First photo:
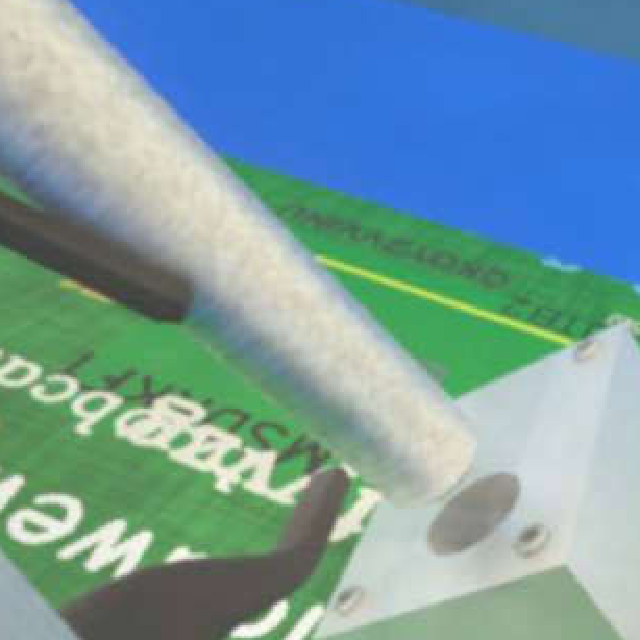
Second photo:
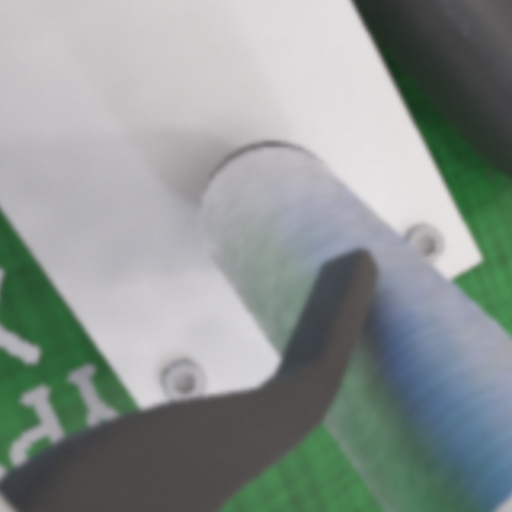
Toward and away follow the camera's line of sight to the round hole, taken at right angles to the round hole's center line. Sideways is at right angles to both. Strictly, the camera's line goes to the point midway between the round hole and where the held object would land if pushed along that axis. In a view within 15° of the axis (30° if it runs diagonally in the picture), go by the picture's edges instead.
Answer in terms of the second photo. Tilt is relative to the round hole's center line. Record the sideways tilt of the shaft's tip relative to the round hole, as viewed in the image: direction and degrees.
Left, 6°

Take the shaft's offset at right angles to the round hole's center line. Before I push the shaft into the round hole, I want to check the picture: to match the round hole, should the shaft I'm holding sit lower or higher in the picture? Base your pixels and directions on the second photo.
lower

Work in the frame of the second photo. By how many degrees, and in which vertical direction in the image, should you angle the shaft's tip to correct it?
11° down

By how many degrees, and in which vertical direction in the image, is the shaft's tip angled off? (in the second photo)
11° up

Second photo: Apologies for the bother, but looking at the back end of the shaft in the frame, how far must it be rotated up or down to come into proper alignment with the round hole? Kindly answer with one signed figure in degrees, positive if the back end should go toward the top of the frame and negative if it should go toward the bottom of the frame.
+11°

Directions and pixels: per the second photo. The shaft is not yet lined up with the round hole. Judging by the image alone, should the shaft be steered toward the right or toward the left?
Toward the right

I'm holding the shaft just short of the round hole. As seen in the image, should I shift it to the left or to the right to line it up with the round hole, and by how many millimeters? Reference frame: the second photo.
To the right, 2 mm
